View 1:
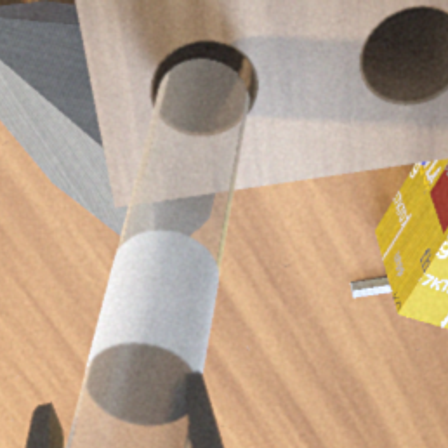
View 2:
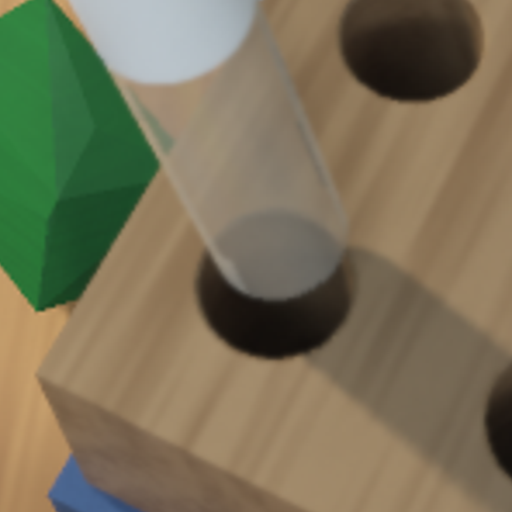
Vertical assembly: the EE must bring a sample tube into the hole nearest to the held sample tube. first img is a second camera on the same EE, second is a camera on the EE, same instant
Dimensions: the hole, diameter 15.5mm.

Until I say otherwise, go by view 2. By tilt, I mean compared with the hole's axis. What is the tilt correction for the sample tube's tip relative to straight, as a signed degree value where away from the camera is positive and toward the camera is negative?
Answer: +5°
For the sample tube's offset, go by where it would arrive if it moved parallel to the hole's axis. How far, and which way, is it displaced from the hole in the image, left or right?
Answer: 1 mm right
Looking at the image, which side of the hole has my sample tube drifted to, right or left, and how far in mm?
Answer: Right, 1 mm
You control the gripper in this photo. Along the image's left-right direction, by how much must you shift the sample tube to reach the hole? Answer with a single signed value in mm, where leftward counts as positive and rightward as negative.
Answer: +1 mm
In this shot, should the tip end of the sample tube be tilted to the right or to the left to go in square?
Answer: It should be tilted to the left.
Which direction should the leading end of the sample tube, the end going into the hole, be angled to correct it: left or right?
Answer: left
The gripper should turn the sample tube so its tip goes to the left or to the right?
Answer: So the tip goes to the left.
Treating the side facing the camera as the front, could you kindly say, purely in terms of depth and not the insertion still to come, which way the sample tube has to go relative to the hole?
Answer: Toward the front
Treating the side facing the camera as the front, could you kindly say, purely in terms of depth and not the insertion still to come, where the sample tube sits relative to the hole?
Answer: Behind it
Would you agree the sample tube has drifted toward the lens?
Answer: No
